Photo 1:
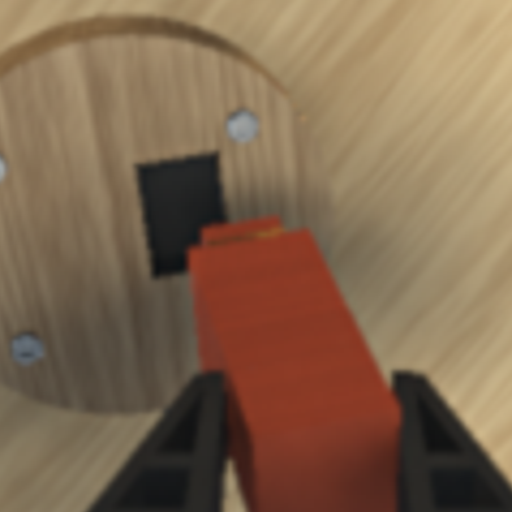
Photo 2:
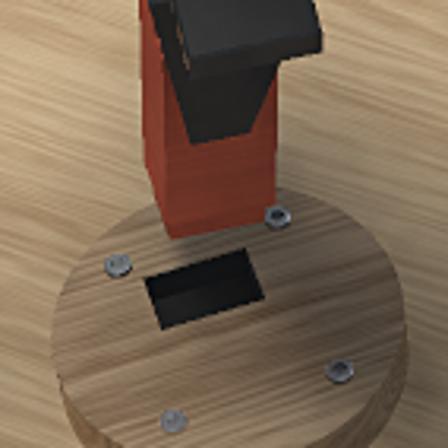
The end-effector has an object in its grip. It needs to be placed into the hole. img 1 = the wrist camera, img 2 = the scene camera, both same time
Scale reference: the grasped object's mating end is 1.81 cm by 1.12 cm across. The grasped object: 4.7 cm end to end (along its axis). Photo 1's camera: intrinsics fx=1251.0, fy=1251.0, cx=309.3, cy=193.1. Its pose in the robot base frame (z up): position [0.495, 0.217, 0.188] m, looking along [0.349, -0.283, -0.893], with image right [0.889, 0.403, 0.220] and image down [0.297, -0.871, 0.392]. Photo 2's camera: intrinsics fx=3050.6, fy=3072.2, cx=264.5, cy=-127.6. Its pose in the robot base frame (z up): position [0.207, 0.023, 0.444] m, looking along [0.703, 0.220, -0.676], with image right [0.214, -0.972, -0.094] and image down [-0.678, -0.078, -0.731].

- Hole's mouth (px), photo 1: (184, 216)
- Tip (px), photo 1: (242, 271)
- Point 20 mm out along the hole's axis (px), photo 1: (203, 274)
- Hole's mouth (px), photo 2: (203, 288)
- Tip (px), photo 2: (209, 210)
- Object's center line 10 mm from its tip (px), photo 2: (209, 170)
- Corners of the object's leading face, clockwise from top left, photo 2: (156, 199), (247, 181), (262, 221), (170, 239)
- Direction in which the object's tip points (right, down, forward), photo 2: [-0.01, 0.78, 0.63]
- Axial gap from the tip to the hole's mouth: 13.0 mm
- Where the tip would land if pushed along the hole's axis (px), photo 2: (216, 256)
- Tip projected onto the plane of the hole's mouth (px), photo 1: (228, 234)
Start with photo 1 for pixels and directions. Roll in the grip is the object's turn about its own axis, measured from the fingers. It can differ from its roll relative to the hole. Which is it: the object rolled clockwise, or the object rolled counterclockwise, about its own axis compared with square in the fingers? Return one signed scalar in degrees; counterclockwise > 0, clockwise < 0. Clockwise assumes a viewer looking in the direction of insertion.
2
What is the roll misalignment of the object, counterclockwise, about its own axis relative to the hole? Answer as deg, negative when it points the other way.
-1
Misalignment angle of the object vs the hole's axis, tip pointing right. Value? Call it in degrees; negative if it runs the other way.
-1
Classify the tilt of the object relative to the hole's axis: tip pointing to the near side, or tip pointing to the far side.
Near side
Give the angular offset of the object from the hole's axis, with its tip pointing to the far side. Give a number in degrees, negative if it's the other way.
-7
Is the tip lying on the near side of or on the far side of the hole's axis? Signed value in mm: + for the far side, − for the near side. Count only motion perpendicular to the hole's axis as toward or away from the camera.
5.5
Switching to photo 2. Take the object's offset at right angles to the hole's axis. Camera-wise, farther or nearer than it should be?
Farther
